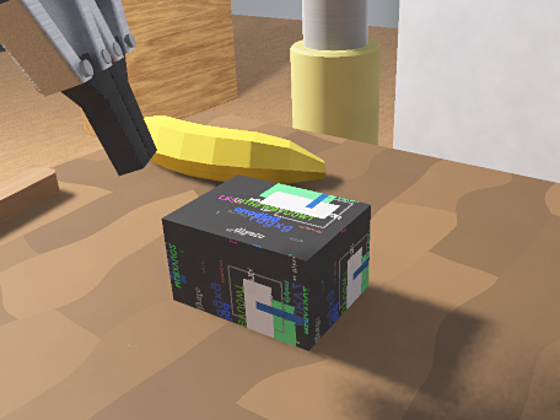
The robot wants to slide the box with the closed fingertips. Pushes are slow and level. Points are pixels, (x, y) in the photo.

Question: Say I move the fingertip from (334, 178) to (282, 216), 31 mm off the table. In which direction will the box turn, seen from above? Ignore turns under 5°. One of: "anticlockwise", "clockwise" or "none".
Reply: none
